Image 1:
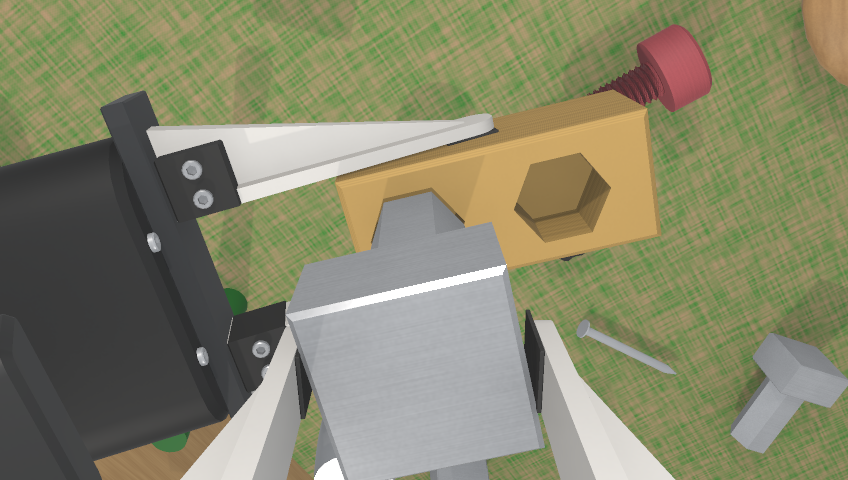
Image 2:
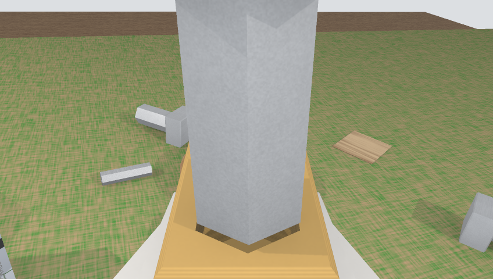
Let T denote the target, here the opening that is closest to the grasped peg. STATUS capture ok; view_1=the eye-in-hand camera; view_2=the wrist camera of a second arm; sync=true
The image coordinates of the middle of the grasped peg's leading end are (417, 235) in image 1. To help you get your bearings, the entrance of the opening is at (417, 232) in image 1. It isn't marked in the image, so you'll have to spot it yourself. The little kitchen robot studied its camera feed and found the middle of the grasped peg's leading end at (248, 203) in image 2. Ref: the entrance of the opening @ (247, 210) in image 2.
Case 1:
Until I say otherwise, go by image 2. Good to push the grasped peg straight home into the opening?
Yes. It's lined up and straight, so guide it straight in.
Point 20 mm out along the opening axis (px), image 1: (418, 262)
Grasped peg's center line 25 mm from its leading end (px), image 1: (418, 274)
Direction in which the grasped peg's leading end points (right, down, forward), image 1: [-0.02, -0.36, 0.93]
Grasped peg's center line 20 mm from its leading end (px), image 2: (247, 126)
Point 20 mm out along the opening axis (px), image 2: (247, 134)
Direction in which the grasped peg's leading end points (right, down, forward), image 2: [0.01, 0.87, 0.50]
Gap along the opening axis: 2.0 mm
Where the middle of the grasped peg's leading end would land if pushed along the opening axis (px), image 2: (248, 210)
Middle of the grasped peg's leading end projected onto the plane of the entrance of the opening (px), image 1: (417, 232)
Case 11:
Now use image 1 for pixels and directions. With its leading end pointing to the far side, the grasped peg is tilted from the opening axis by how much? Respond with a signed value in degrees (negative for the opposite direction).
1
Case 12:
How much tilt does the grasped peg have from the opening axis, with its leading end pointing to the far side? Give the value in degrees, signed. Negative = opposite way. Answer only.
1
